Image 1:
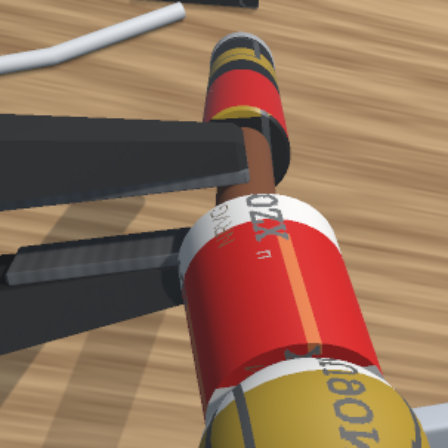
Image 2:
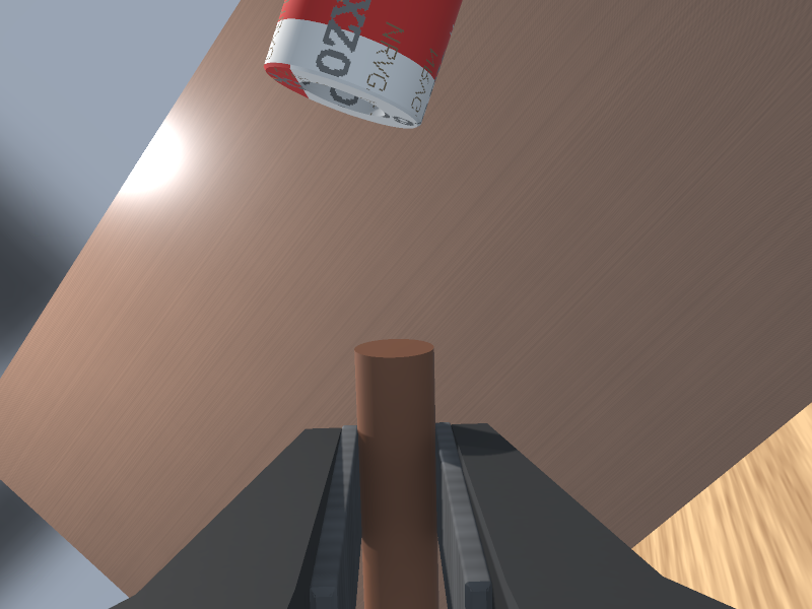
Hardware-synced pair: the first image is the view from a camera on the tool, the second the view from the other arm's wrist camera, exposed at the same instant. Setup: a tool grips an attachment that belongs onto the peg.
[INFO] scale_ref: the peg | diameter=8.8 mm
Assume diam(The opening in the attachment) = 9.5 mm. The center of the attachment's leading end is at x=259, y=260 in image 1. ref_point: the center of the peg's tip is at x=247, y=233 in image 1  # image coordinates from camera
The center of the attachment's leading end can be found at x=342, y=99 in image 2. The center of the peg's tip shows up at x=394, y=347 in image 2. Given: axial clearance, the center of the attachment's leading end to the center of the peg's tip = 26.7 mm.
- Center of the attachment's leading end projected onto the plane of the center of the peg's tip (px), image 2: x=352, y=345
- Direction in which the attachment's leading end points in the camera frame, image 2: [-0.32, 0.94, 0.07]
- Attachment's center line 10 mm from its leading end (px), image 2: x=372, y=7
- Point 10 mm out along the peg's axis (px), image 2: x=391, y=257
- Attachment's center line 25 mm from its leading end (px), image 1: x=301, y=423
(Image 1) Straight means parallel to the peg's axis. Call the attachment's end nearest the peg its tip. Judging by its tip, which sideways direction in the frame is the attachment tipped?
Left
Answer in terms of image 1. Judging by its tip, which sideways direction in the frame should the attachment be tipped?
Right
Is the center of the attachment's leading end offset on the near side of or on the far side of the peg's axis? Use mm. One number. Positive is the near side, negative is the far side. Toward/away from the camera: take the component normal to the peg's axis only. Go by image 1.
4.8
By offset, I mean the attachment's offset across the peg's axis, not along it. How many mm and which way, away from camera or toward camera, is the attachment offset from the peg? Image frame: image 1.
4.8 mm toward the camera.
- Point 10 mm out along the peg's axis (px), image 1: x=248, y=256
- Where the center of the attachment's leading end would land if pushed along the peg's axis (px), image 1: x=255, y=196
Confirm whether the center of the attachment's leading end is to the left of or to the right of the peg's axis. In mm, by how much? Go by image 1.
Right, 1.2 mm
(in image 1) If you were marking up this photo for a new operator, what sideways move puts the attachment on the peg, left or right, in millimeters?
Left, 1.2 mm
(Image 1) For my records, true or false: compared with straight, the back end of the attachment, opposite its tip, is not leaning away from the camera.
False
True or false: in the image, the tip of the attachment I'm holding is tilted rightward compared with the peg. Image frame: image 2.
False
